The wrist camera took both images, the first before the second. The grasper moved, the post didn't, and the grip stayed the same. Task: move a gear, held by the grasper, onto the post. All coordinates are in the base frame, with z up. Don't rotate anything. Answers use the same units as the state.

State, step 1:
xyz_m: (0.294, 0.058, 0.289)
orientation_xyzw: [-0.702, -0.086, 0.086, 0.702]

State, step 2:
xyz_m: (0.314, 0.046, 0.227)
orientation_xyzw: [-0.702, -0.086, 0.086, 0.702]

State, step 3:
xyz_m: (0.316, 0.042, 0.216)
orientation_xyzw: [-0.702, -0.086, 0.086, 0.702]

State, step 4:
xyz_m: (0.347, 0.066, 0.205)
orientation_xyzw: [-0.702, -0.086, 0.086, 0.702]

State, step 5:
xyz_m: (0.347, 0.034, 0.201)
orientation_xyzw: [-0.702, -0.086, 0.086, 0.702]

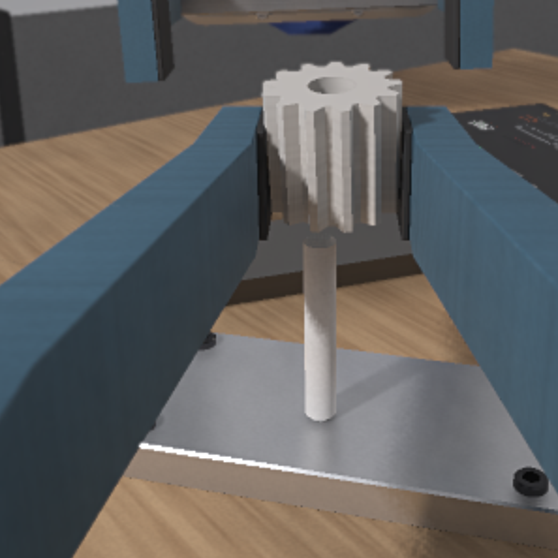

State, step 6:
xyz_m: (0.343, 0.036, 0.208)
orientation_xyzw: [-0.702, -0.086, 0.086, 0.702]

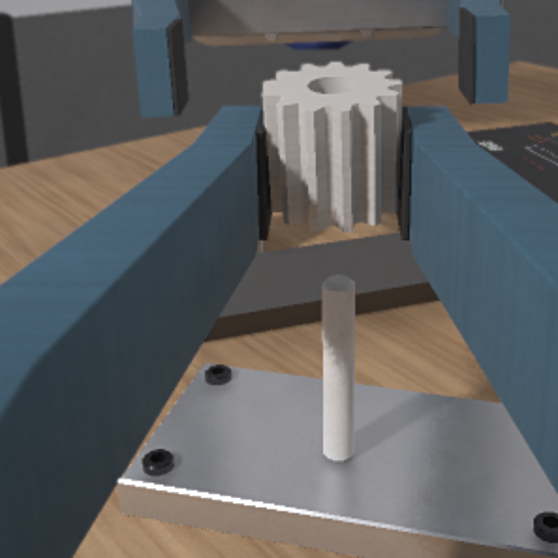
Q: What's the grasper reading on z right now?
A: 0.208 m
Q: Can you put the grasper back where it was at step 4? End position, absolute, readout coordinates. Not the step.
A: (0.347, 0.066, 0.205)
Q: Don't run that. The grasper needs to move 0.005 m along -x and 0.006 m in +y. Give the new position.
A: (0.338, 0.042, 0.208)
